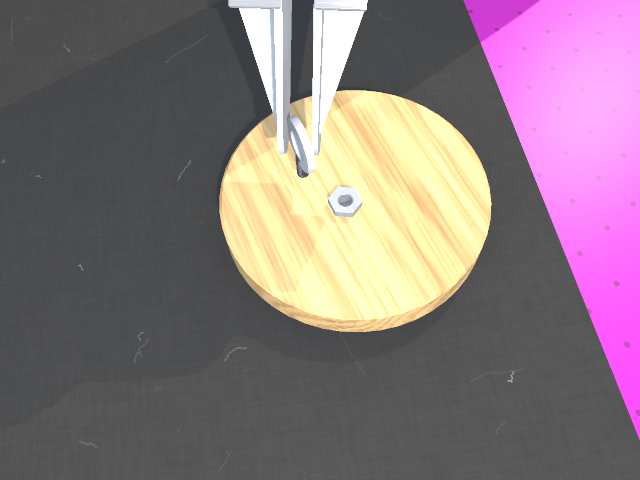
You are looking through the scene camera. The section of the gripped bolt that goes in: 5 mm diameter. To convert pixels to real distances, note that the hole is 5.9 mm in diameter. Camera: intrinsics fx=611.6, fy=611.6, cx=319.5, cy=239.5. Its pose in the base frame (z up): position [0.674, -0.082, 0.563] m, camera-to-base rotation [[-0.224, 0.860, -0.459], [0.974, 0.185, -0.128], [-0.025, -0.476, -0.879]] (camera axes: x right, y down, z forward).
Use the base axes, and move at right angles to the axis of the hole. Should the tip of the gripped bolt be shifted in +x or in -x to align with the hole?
+x
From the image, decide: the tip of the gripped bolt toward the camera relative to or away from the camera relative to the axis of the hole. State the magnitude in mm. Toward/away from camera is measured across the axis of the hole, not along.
8.1 mm away
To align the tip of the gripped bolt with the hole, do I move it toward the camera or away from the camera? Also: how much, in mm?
8.1 mm toward
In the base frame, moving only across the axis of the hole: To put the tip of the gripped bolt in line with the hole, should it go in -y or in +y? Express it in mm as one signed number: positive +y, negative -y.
18.3
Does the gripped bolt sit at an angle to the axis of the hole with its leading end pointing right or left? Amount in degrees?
0.0°
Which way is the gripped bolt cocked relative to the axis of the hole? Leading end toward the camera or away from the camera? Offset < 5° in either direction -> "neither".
neither
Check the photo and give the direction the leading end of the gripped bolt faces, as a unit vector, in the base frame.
[0.00, 0.00, -1.00]
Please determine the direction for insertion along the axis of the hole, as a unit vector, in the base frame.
[0.00, 0.00, -1.00]
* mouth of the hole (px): (345, 199)
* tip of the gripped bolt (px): (303, 173)
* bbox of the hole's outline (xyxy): [338, 193, 352, 205]
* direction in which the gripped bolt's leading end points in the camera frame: [0.02, 0.48, 0.88]
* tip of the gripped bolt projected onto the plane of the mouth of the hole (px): (304, 184)
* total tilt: 0.0°
